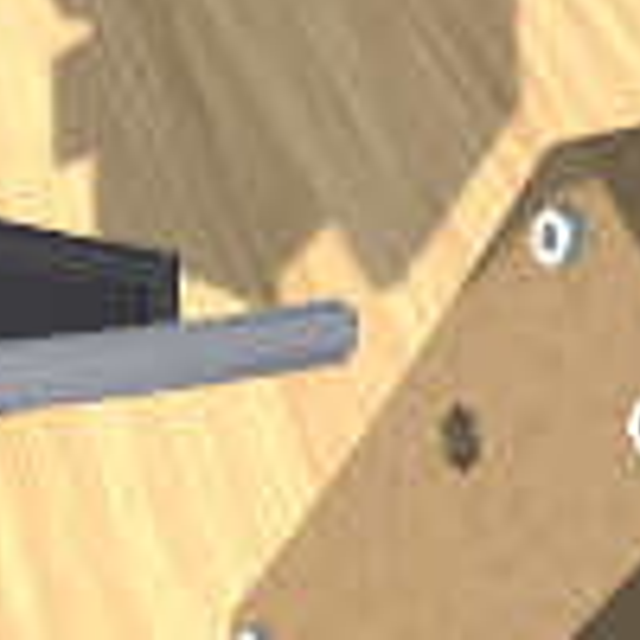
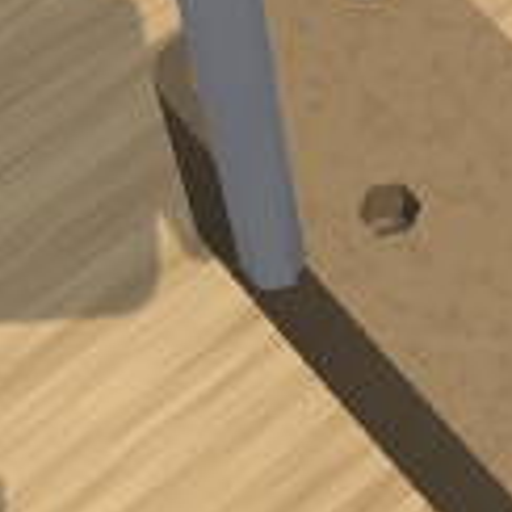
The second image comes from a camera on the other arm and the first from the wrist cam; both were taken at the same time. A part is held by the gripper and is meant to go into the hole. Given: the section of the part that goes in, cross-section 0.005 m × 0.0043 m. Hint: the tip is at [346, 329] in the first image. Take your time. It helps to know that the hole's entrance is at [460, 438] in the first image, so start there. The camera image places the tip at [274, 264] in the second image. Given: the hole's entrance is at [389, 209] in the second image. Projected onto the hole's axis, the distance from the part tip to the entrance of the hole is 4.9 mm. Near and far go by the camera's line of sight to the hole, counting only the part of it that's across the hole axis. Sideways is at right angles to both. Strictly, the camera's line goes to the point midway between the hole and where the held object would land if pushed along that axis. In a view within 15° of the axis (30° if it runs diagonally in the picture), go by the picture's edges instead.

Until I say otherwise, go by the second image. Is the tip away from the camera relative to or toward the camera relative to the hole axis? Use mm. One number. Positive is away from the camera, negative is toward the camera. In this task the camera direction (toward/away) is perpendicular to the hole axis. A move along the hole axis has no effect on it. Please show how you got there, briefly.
The second image: tip at [274, 264], hole at [389, 209]
The first image: tip at [346, 329], hole at [460, 438]
Let g be the gap along the axis, d the offset away from the second image's camera, and s the offset to the right in the second image
s ≈ -9.7 mm
In the second image it looks -3.6 mm out along the axis: 0.46 g + 0.88 d + 0.07 s = -3.6
In the first image it looks 7.0 mm out along the axis: 0.85 g - 0.52 d + 0.03 s = 7.0
Solving: g = 5.0 mm, d = -5.9 mm
Final answer: -5.9
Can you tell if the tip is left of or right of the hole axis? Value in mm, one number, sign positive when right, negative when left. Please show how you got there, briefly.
Tip at [274, 264], hole at [389, 209]
Gap along the axis ≈ 4.9 mm
Pushed straight in, it lands at [280, 291]
Its miss has a component of 119.8 px left
Scale that way ≈ 12.42 px/mm
Offset = 119.8 / 12.42 = 9.6 mm
Final answer: -9.6
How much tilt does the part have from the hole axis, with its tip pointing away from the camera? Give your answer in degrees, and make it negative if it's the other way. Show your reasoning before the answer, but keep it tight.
Tip at [274, 264]
30 mm back along its center line: [229, 52]
If it were straight, that would be at [229, 52]
The difference has a component of 0.0 px toward the camera
At about 13.64 px/mm, that's 0.0 / 13.64 = 0.0 mm
Its tail end leans asin(0.0 / 30) = 0° that way
Final answer: 0
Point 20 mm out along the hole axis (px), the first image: [198, 491]
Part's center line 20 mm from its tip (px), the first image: [86, 368]
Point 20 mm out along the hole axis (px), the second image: [380, 78]
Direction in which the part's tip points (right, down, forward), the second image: [-0.08, 0.50, 0.86]
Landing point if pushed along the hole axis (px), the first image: [405, 318]
